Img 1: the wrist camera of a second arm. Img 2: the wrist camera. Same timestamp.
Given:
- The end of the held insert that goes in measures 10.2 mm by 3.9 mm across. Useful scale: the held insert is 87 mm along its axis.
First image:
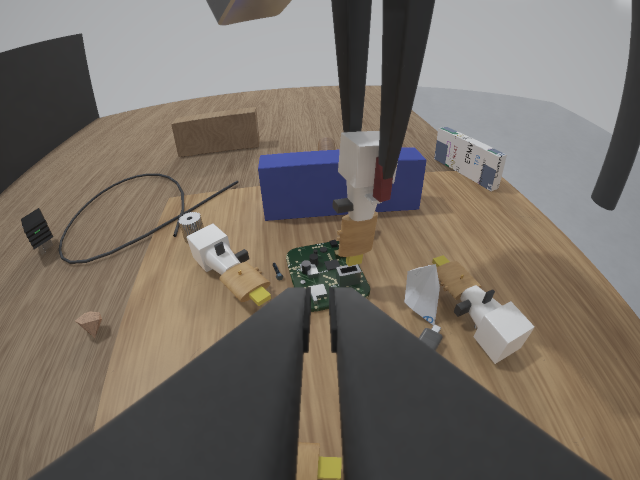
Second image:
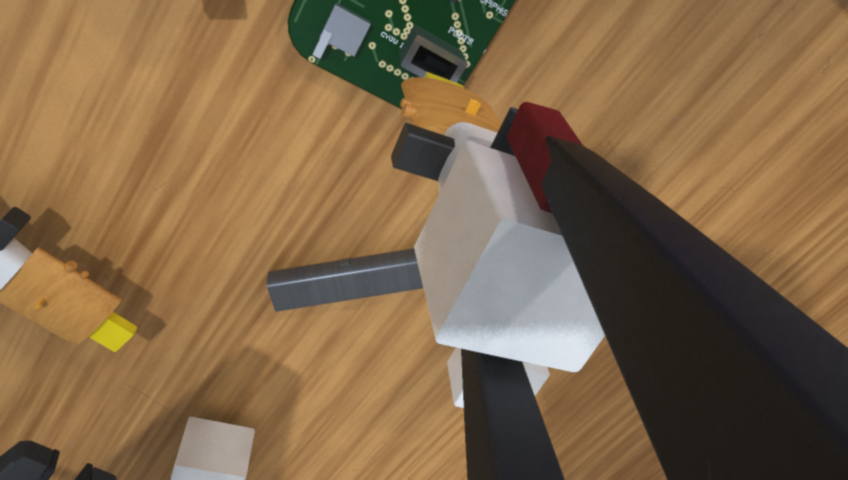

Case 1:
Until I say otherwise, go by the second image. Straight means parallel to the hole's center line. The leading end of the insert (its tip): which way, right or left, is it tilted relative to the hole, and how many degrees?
Left, 3°
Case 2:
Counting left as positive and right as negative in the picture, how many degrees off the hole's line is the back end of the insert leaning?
-3°
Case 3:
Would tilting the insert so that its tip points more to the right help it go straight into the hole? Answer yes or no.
yes
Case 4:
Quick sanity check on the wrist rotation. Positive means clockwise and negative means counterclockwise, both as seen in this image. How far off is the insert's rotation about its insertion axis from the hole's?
-7°
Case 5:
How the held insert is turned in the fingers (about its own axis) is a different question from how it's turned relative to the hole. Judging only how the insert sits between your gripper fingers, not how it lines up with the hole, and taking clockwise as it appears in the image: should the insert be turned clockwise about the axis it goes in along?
No
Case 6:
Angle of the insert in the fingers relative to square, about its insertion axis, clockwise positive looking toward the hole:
+5°
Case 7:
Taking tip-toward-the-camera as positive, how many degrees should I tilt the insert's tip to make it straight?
-3 degrees
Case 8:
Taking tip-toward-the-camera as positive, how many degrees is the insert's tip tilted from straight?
3 degrees
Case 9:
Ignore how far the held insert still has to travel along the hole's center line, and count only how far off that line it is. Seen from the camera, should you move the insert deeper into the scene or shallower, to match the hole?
Shallower
